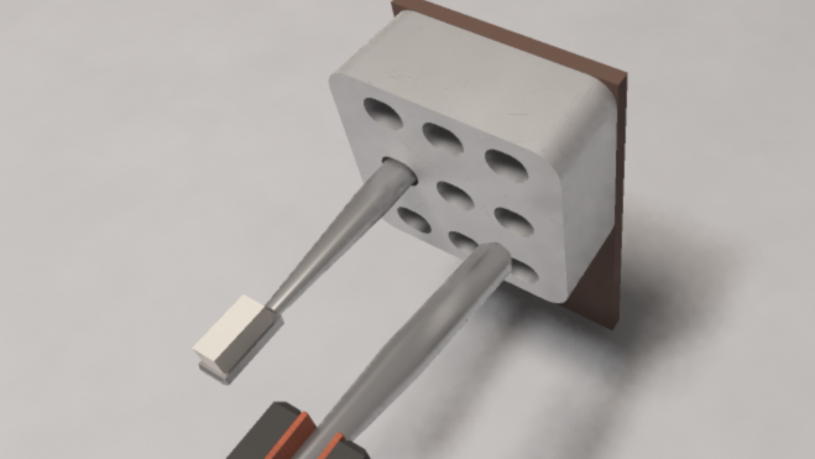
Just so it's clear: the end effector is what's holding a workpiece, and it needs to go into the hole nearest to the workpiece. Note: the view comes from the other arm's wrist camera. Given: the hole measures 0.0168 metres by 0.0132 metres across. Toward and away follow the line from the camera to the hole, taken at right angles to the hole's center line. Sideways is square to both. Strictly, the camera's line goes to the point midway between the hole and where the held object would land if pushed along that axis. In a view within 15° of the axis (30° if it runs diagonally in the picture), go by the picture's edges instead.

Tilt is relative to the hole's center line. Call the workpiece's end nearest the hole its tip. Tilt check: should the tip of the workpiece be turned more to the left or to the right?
left
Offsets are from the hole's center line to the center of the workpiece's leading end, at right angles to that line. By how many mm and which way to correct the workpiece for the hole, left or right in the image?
2.4 mm left
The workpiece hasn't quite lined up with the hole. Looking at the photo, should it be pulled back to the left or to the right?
It should be pulled back to the left.
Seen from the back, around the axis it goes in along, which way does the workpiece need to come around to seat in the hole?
Counterclockwise
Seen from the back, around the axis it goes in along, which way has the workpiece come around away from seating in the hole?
Clockwise
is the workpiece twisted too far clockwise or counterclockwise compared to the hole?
clockwise
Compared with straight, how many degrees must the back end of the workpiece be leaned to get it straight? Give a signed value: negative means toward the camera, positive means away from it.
+8°
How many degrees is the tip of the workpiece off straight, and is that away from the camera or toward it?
8°, away from the camera
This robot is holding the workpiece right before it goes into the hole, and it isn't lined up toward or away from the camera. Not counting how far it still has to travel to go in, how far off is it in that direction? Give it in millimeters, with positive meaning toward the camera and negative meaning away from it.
+7.9 mm
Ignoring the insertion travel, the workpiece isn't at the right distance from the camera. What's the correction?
Move it farther from the camera.
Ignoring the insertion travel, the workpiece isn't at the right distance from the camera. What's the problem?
It's too close to the camera.
